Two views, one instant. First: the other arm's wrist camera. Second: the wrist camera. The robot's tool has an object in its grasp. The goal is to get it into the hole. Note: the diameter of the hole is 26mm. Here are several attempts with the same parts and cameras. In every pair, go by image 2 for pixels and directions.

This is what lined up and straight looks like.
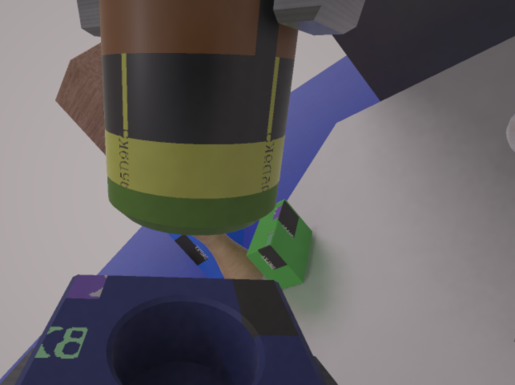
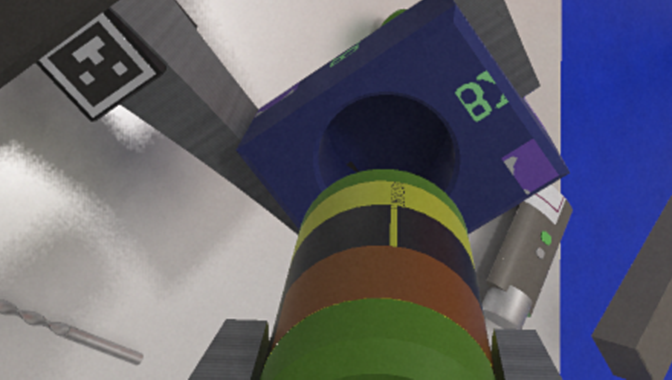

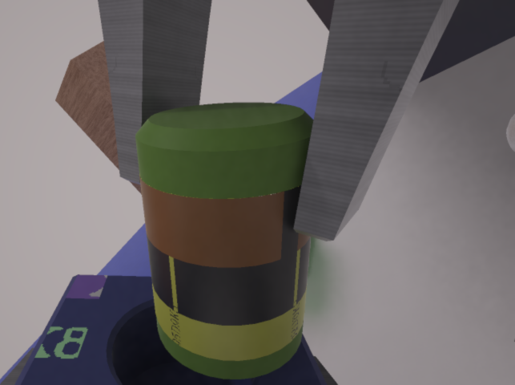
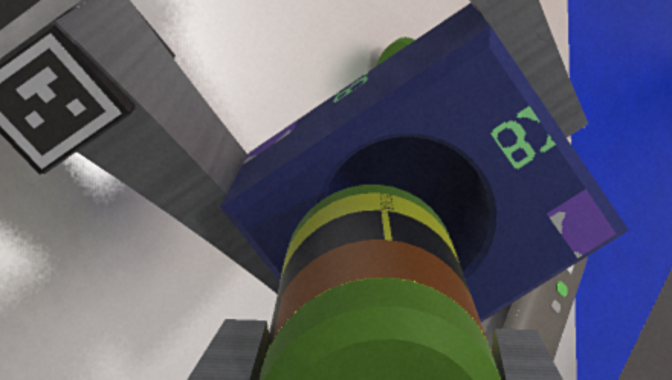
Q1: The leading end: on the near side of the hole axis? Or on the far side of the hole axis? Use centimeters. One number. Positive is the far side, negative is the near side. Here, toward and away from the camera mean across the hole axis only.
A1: 0.50

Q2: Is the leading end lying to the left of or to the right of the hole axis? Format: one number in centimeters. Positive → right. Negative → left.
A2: -0.57
